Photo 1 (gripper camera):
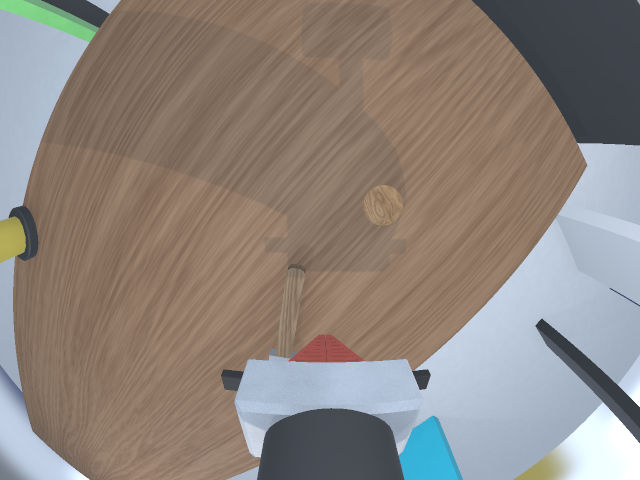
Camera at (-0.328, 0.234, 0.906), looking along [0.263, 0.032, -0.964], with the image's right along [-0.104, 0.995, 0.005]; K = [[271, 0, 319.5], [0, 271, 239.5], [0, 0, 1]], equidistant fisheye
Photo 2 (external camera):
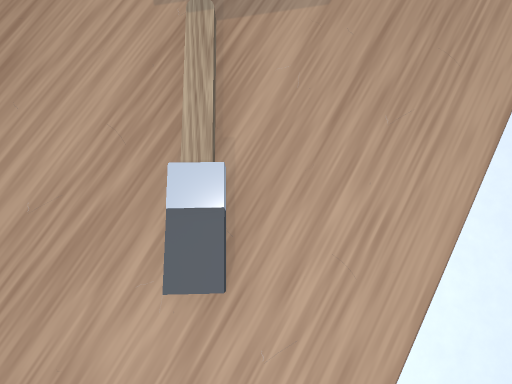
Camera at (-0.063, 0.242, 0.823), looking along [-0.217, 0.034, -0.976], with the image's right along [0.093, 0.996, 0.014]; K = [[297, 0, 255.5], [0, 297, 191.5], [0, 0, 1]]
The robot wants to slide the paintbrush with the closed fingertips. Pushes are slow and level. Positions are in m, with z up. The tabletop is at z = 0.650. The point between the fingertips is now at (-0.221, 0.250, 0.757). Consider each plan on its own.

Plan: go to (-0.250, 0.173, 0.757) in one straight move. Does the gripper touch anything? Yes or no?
No

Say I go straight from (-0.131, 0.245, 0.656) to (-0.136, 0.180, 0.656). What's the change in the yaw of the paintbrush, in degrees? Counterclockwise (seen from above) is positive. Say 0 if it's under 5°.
29

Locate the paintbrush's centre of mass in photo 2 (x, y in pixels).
(198, 152)
